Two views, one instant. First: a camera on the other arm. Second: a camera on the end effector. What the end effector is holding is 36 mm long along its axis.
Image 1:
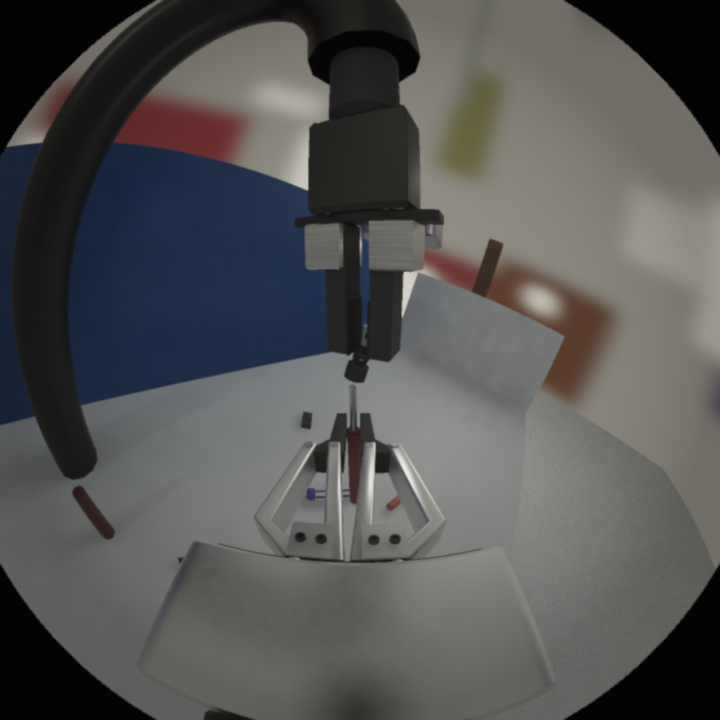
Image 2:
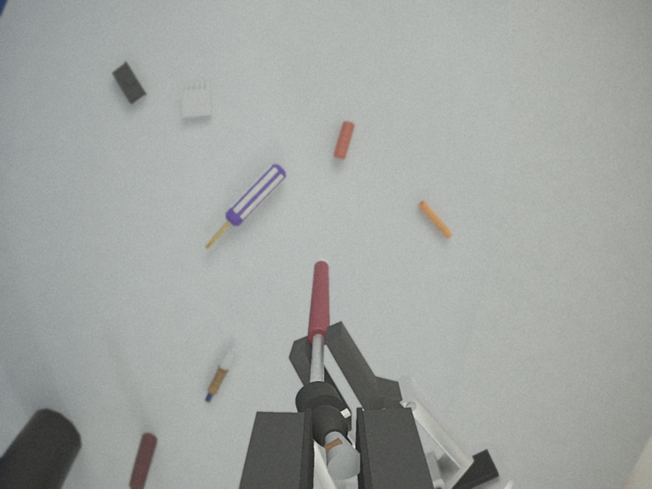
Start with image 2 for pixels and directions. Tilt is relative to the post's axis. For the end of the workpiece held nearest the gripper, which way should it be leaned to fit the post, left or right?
left
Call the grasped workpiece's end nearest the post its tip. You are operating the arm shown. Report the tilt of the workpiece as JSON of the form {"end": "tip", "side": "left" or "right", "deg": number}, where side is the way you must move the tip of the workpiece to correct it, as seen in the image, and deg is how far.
{"end": "tip", "side": "right", "deg": 13}
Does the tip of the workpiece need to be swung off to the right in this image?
Yes.
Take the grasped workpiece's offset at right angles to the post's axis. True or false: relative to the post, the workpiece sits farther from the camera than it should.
False
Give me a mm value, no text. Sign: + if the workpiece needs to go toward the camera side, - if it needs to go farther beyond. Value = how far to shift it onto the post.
-1.6
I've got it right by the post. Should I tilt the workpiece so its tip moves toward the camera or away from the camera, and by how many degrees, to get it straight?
Tip toward the camera, 13°
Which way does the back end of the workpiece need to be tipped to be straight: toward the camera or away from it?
The back end needs to be tipped away from the camera.
